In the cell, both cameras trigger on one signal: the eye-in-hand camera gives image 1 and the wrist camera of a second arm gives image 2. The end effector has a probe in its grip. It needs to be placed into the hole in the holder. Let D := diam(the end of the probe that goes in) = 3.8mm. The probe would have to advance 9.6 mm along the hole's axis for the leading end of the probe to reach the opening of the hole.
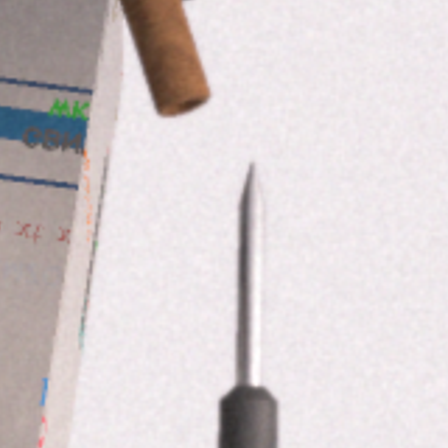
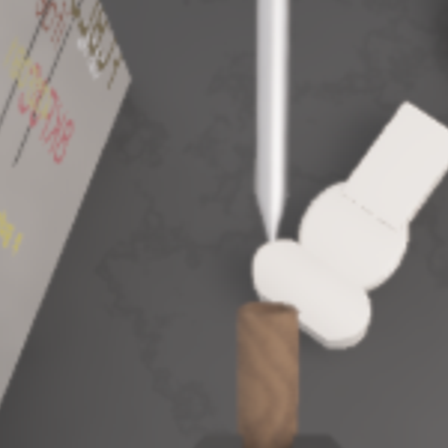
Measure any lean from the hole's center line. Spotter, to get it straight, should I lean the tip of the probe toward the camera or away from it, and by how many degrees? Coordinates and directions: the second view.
Away from the camera, 19°
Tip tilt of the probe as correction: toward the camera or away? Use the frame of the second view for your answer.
As correction, the tip should be tilted 19° away from the camera.
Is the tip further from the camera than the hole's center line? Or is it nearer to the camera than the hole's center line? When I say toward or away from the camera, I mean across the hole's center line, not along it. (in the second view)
nearer
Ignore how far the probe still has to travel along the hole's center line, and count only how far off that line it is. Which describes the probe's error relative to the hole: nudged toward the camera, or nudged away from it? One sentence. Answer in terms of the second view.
It's nudged toward the camera.
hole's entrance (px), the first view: x=184, y=106
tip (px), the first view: x=253, y=160
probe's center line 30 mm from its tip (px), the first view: x=248, y=388
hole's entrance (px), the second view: x=268, y=308
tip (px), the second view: x=271, y=241
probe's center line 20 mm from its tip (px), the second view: x=272, y=67
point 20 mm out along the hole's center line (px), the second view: x=269, y=143
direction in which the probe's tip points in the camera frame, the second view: [0.00, 1.00, 0.06]
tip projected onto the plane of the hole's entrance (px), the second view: x=271, y=321
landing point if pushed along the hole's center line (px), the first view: x=230, y=90
